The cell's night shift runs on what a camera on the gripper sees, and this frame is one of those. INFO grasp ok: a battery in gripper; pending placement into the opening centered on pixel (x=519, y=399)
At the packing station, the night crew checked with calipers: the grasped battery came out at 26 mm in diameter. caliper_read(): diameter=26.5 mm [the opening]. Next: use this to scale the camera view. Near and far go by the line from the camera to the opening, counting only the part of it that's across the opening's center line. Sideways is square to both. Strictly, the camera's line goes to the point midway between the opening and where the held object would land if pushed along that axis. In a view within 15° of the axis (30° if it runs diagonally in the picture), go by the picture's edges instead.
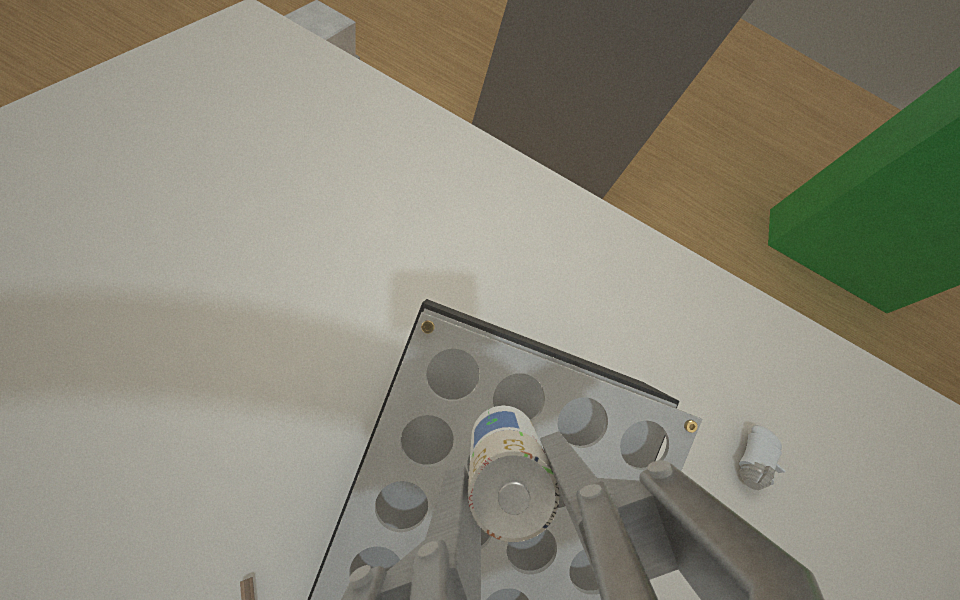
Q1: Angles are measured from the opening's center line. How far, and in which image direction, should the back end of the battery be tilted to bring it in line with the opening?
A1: 2.6° to the right

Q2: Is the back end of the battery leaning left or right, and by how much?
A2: Left, 2.6°

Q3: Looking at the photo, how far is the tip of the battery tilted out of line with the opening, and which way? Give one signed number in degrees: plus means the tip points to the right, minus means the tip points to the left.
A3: 2.6°

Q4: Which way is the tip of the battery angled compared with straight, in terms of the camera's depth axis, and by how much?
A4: Away from the camera, 4.8°

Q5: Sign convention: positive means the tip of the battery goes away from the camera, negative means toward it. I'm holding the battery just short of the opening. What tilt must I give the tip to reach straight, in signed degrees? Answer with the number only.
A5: -4.8

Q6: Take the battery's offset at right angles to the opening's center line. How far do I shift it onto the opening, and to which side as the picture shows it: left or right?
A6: 13.6 mm to the right

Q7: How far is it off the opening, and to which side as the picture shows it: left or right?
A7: 13.6 mm to the left

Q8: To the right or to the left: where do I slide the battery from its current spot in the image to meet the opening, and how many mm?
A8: To the right, 13.6 mm
